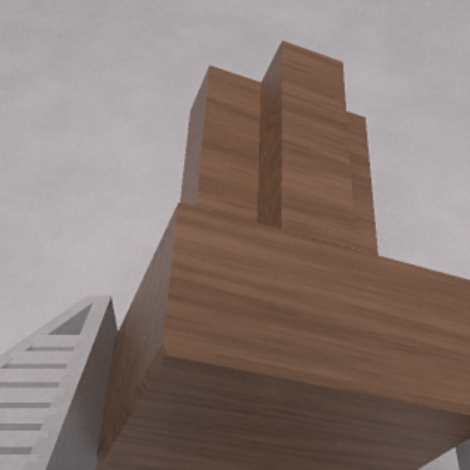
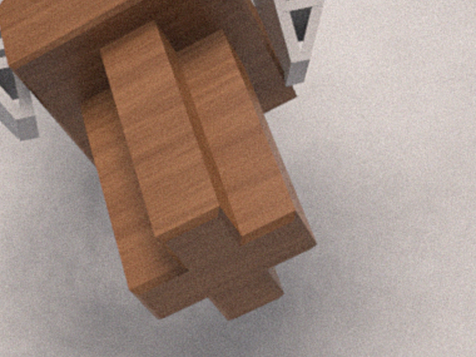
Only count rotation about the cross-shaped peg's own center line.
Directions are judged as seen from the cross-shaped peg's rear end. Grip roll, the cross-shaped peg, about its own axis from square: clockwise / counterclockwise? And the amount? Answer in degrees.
Clockwise, 23 degrees
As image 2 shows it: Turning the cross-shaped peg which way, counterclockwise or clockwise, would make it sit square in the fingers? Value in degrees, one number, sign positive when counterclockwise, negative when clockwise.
-23
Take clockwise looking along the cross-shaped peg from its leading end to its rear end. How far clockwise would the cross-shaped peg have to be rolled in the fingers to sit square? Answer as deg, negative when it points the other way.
+23
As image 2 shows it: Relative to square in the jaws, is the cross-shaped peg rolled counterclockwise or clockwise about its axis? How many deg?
Counterclockwise, 23 degrees
